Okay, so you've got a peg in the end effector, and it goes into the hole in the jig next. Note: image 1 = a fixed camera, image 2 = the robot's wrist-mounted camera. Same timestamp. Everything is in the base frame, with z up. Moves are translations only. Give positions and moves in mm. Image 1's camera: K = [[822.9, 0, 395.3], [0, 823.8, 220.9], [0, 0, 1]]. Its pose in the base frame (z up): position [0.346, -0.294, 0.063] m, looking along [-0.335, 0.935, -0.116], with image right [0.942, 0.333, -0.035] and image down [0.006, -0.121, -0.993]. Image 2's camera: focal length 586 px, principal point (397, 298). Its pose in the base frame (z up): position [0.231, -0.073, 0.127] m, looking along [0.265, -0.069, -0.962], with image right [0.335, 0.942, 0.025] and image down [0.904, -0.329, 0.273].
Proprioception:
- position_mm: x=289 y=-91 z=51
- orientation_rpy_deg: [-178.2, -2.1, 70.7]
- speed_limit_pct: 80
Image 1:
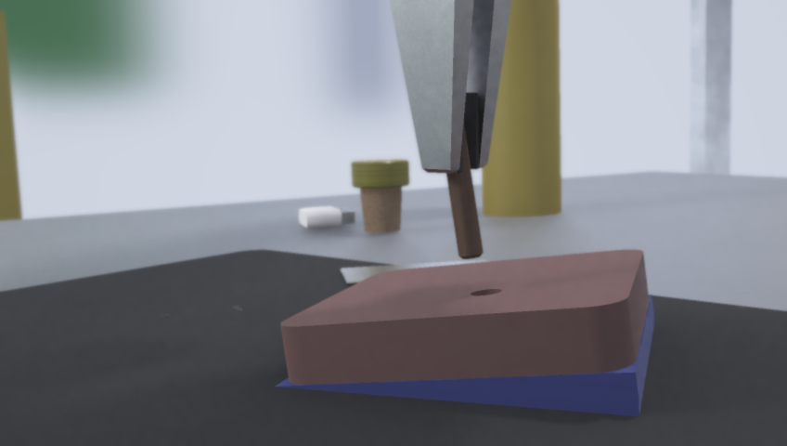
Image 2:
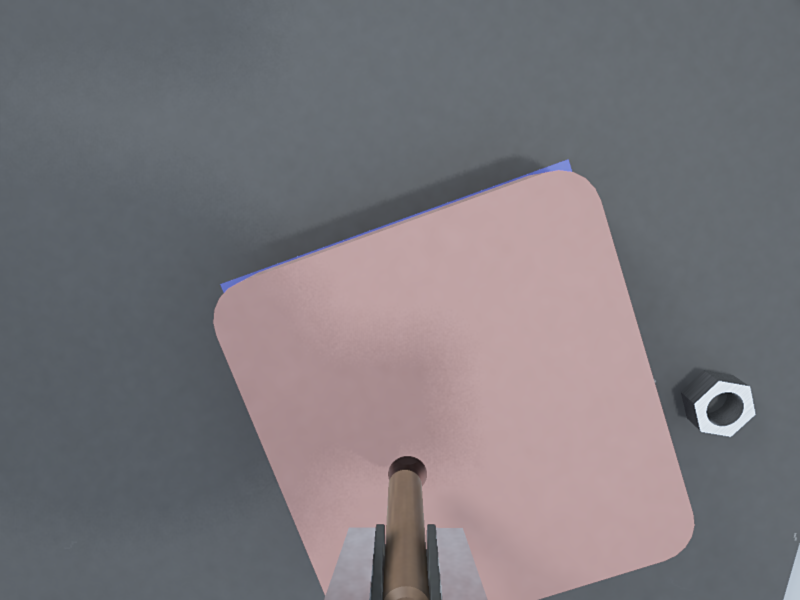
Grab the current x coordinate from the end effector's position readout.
289 mm
